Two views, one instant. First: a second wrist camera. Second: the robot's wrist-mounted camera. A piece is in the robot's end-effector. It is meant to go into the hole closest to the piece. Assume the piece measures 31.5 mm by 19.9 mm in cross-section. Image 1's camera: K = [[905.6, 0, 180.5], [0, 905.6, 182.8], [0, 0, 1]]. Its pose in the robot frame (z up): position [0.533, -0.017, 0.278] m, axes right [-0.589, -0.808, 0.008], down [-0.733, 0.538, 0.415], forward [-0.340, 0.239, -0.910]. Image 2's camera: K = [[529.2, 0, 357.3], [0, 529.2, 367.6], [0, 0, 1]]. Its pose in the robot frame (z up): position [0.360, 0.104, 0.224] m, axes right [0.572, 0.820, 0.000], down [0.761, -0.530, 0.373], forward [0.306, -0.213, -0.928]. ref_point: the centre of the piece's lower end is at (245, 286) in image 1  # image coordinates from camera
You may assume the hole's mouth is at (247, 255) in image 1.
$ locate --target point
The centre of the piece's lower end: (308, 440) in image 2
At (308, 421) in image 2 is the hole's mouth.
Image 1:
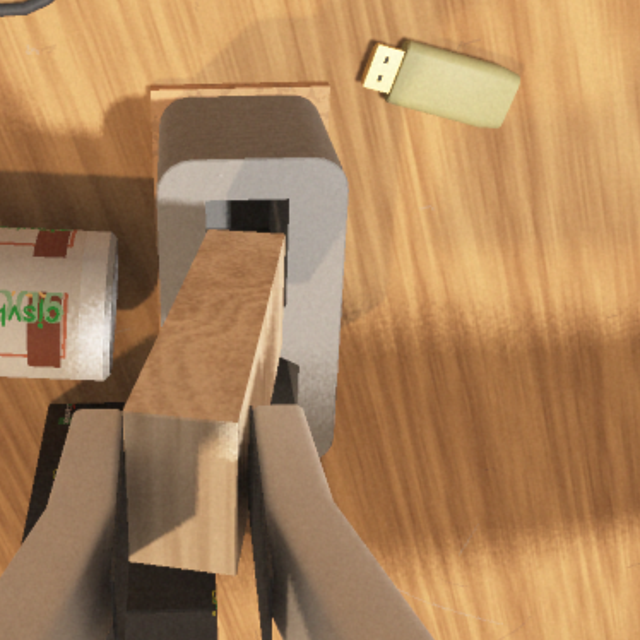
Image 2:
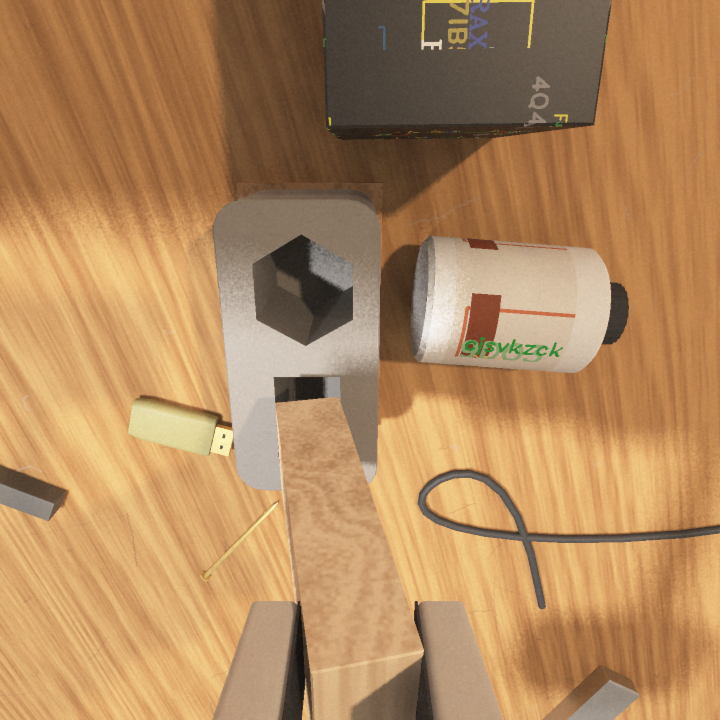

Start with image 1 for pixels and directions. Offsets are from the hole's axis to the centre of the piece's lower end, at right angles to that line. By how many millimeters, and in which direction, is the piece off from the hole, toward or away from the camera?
0.9 mm away from the camera
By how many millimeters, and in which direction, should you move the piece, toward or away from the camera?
0.9 mm toward the camera
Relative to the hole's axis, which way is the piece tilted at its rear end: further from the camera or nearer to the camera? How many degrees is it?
Nearer, 8°
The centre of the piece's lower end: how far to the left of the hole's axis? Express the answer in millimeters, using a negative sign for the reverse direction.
1.5
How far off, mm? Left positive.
1.5 mm
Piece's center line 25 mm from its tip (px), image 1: (232, 330)
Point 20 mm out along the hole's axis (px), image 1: (252, 293)
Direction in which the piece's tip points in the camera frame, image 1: [0.20, -0.31, 0.93]
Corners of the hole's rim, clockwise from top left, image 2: (273, 377), (340, 377), (341, 463), (279, 463)
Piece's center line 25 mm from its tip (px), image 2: (319, 491)
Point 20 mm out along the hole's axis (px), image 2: (303, 451)
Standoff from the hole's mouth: 15.0 mm
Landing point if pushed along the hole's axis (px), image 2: (312, 419)
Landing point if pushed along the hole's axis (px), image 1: (241, 258)
